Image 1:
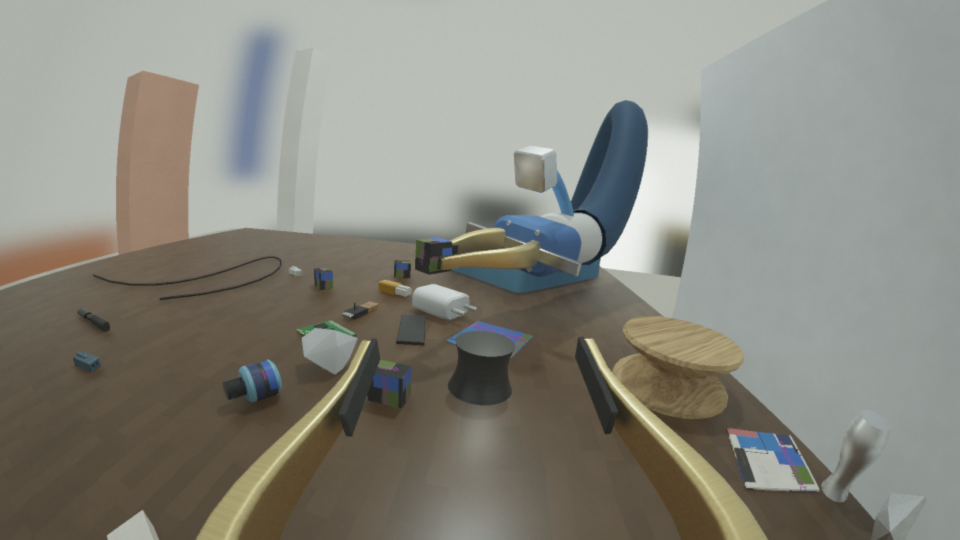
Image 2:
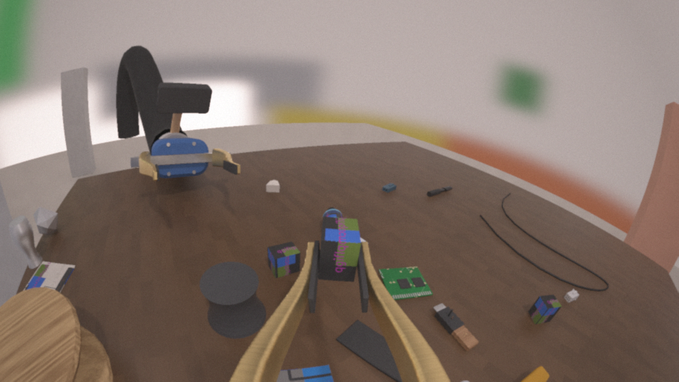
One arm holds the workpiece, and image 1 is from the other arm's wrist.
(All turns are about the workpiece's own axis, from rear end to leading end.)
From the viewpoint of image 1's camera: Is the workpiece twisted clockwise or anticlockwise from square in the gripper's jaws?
Anticlockwise
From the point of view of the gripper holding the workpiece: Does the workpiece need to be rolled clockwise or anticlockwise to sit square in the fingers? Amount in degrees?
Anticlockwise, 6°
